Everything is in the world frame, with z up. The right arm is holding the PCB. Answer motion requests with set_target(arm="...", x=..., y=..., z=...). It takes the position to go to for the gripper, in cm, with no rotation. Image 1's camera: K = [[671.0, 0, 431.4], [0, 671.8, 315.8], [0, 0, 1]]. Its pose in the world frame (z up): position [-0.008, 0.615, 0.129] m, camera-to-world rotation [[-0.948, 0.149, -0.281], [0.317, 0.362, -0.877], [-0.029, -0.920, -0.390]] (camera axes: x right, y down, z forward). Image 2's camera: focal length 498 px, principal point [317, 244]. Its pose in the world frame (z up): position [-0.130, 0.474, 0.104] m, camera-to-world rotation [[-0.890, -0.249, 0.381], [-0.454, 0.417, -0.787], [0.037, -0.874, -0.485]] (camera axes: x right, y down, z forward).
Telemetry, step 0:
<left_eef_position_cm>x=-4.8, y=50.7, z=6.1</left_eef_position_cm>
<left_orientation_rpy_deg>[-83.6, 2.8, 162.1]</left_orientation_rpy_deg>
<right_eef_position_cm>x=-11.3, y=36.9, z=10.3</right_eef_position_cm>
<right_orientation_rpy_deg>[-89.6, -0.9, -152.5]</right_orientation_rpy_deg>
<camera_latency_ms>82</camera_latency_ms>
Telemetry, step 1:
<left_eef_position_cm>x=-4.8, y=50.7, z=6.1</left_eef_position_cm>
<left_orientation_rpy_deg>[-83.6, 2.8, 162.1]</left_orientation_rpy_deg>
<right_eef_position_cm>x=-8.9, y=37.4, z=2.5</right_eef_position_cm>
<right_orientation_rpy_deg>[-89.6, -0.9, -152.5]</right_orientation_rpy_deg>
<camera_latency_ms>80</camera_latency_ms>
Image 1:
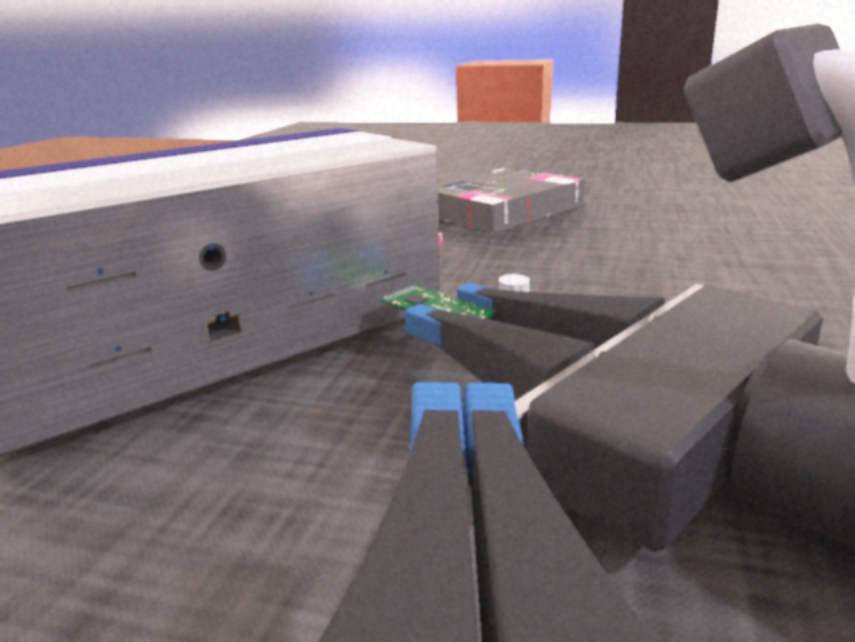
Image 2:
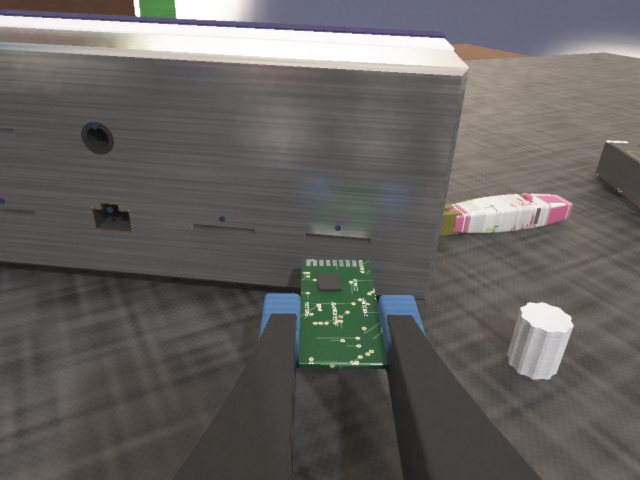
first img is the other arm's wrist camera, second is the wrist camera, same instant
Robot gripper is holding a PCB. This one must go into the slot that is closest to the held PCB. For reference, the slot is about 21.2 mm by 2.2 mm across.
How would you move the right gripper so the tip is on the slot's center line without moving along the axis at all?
set_target(arm="right", x=-8.9, y=37.4, z=2.9)
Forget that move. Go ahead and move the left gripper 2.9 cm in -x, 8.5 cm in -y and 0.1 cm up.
set_target(arm="left", x=-7.7, y=42.2, z=6.2)
